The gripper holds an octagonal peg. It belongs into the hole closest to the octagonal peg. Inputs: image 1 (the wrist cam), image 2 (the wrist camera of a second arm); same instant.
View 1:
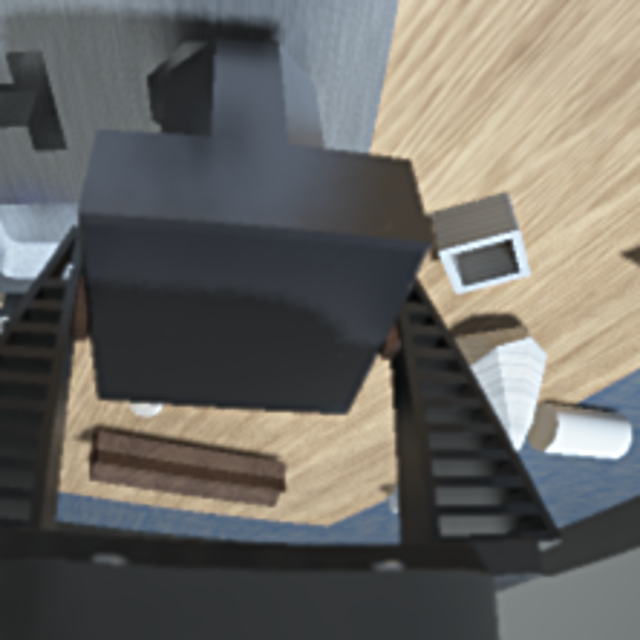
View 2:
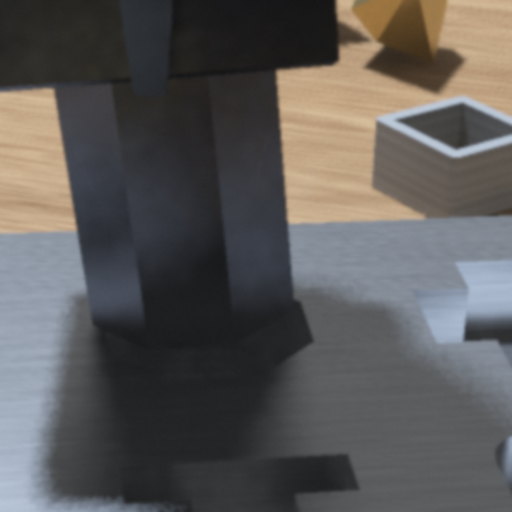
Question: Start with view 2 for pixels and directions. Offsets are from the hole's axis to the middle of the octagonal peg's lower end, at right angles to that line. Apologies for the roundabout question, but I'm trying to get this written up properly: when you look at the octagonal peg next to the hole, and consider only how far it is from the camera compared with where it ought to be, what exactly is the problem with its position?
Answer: It's too far from the camera

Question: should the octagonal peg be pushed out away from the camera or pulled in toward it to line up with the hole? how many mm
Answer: pulled in toward the camera, 4.4 mm

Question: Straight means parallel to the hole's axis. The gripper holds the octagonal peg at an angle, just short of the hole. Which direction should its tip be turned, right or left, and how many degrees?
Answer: Left, 6 degrees

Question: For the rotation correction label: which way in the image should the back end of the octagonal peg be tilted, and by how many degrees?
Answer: Right, 6°

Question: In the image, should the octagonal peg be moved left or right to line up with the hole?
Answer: Right
